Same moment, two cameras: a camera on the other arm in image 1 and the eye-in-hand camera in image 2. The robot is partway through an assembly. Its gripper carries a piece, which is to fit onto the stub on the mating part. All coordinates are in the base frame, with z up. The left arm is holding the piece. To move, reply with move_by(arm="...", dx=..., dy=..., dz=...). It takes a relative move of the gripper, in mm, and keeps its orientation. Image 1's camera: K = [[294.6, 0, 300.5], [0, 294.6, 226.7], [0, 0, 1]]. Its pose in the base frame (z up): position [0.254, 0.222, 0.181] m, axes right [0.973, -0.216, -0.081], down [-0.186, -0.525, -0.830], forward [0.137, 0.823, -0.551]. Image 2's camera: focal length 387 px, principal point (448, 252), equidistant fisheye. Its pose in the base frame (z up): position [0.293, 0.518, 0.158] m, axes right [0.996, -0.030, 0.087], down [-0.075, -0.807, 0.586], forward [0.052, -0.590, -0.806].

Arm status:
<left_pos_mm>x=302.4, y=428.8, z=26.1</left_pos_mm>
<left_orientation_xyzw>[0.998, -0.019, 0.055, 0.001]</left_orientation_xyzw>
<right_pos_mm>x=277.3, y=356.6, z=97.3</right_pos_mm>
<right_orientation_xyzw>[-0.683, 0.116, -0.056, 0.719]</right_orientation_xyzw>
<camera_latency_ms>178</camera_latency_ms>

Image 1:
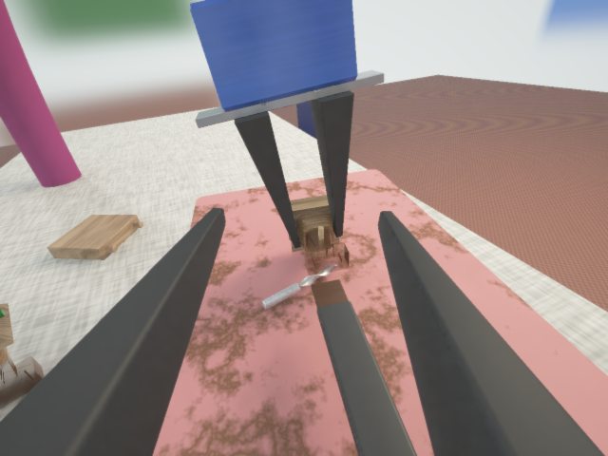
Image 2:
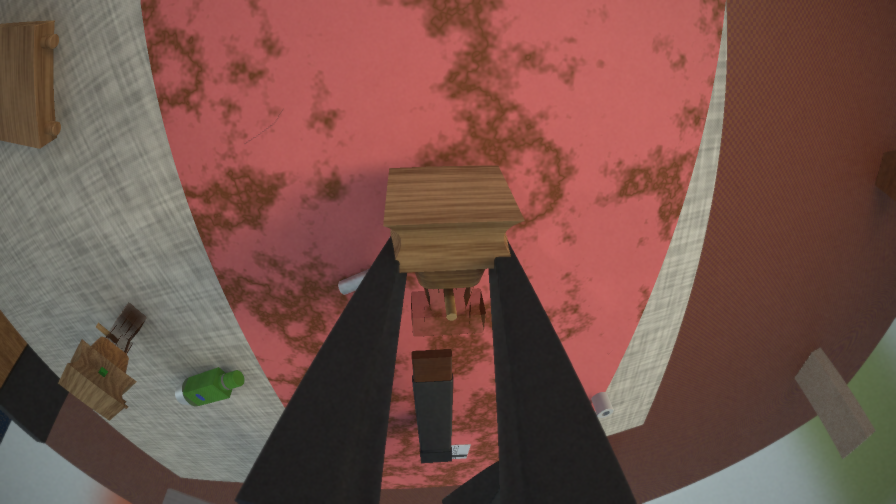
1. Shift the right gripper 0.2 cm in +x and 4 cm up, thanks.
move_by(arm="right", dx=2.0, dy=0.0, dz=40.0)

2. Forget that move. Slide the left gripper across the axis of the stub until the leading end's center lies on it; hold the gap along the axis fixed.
move_by(arm="left", dx=-7.8, dy=0.3, dz=1.3)
